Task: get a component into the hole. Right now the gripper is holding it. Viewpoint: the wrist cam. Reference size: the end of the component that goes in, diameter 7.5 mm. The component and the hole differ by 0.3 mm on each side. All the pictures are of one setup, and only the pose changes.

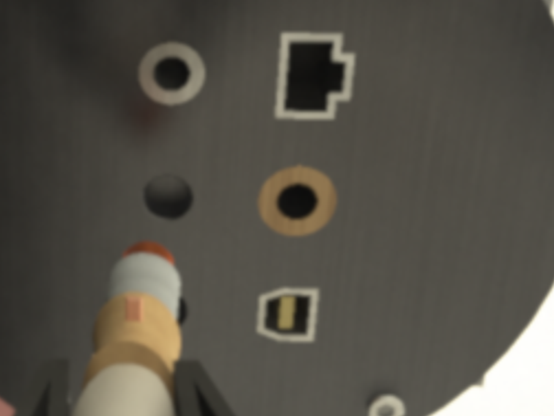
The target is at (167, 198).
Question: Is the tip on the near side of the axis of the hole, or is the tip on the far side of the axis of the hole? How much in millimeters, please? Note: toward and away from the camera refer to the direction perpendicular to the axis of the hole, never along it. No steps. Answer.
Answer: 3 mm to the near side

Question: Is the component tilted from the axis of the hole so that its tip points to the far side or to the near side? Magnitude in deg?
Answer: 6° to the near side

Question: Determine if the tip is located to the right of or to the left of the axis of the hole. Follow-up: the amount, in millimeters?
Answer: 3 mm left

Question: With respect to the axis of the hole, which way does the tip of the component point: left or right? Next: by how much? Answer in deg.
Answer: 5° right
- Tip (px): (147, 261)

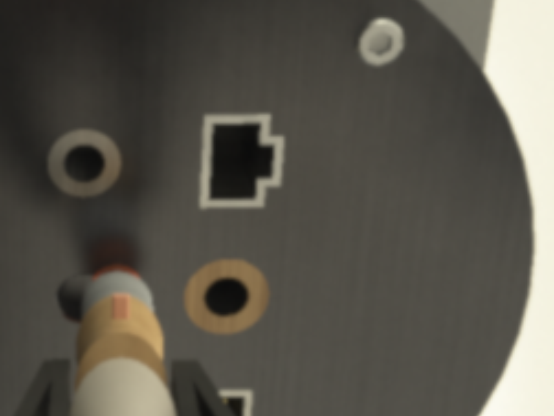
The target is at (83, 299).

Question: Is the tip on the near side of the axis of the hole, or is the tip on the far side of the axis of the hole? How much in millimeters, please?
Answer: 2 mm to the near side

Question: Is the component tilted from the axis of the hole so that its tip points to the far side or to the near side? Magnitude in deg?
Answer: 2° to the far side

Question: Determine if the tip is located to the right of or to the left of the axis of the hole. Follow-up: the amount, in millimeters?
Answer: 5 mm right

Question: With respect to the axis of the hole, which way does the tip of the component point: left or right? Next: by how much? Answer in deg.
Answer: 2° right
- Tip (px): (116, 286)

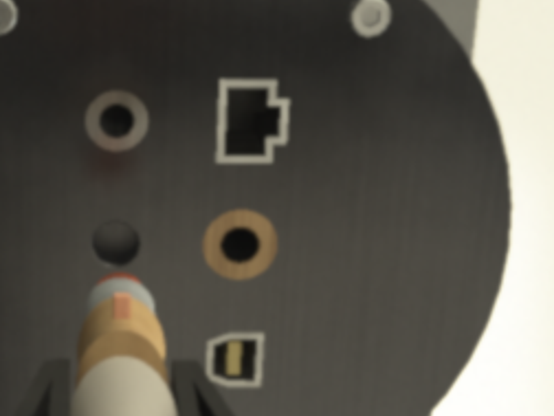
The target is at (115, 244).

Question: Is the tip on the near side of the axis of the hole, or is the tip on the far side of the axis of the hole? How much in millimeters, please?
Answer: 4 mm to the near side

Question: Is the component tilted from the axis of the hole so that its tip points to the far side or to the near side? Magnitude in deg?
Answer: 0°

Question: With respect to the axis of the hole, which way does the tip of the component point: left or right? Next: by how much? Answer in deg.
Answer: 1° right
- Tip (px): (119, 295)

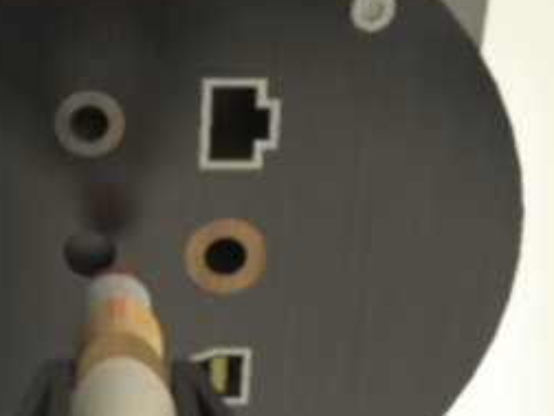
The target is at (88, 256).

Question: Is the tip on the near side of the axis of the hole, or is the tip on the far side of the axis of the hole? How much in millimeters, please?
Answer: 0 mm

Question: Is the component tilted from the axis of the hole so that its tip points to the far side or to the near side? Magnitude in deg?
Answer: 2° to the far side

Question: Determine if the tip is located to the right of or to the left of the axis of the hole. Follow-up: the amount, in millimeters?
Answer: 4 mm right

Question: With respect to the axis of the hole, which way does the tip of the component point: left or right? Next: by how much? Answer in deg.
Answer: 0°
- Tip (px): (114, 290)

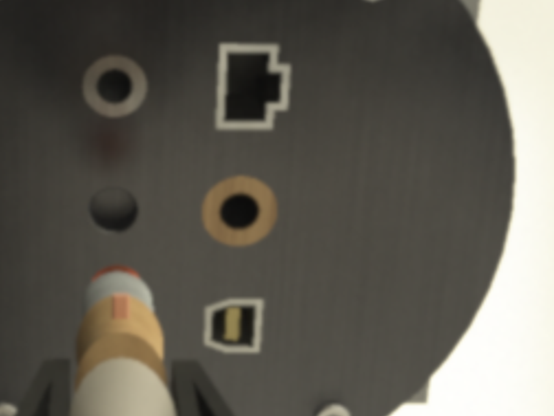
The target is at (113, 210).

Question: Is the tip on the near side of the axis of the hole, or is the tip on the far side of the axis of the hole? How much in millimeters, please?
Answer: 0 mm

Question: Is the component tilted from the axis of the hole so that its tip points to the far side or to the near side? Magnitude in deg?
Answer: 0°

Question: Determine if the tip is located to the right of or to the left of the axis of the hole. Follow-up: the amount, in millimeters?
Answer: 0 mm

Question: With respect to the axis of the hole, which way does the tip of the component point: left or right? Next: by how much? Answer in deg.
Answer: 0°
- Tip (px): (116, 286)

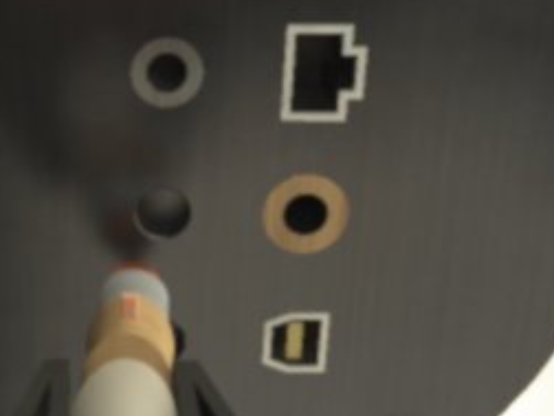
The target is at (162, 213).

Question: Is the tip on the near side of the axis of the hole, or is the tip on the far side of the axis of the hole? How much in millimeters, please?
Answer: 8 mm to the far side

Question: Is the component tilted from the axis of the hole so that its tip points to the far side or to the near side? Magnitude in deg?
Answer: 1° to the near side

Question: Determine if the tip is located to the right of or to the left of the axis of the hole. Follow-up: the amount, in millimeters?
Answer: 5 mm left

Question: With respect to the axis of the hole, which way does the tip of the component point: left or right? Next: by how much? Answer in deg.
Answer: 4° right
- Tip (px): (134, 282)

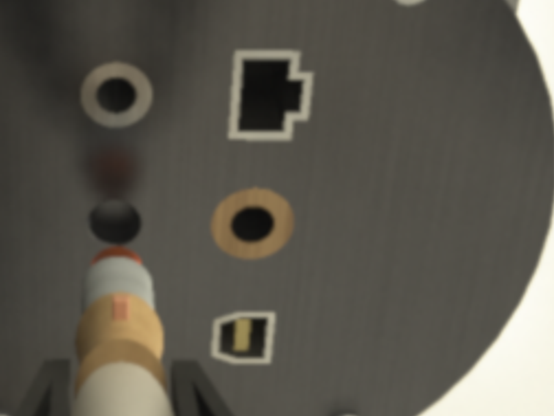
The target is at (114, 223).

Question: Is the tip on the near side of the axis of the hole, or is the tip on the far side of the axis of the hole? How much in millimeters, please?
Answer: 0 mm

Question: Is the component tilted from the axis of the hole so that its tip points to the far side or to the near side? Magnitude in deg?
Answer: 0°

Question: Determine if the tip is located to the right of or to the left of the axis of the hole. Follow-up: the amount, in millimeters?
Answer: 0 mm

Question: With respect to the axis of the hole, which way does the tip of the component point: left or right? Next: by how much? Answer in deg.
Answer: 0°
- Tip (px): (116, 266)
